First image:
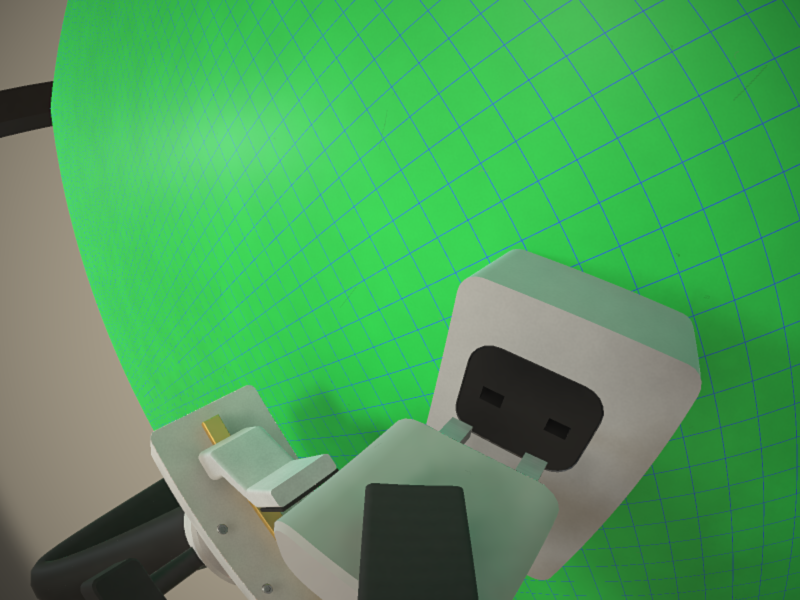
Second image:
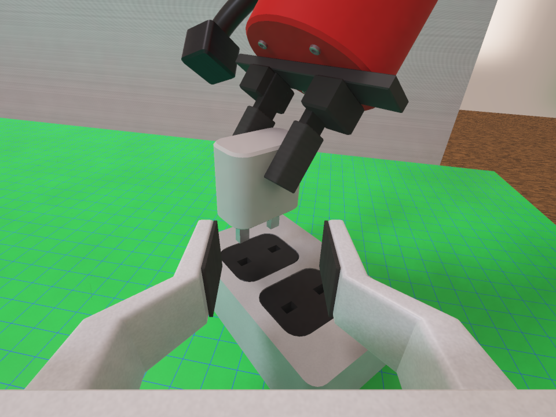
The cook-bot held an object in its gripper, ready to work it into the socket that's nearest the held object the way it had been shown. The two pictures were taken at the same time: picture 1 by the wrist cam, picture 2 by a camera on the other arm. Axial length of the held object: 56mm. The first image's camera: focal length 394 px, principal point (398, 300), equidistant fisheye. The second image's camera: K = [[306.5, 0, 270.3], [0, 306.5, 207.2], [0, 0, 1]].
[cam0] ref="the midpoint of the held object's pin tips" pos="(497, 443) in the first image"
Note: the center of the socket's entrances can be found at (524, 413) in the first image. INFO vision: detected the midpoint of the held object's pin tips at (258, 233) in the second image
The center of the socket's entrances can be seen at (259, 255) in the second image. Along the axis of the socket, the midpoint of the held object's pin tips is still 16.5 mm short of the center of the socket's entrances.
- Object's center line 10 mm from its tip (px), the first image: (480, 467)
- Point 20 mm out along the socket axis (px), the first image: (497, 455)
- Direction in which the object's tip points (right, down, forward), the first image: [0.60, -0.33, 0.73]
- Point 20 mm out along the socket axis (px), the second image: (260, 227)
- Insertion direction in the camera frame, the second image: [-0.05, 0.86, 0.50]
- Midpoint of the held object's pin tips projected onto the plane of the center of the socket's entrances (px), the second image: (257, 255)
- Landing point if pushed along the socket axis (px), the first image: (519, 410)

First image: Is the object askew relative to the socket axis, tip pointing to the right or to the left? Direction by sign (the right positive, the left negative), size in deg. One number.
+1.1

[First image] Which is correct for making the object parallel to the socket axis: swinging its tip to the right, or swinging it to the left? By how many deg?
1.1° left

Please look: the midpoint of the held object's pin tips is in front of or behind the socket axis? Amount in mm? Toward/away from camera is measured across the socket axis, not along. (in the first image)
0 mm

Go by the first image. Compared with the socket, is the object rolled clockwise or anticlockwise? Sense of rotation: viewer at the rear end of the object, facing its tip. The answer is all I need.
Anticlockwise

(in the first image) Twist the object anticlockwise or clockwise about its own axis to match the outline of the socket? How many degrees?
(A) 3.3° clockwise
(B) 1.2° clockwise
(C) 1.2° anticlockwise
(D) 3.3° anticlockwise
A

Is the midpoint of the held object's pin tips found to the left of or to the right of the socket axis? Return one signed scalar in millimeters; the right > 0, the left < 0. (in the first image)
-2

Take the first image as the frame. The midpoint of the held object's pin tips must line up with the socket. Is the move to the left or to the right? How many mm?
2 mm right

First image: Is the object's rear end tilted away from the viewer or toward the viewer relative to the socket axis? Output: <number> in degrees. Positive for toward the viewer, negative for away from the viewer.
-0.9

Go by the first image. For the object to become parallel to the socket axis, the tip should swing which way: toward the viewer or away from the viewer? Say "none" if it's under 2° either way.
none
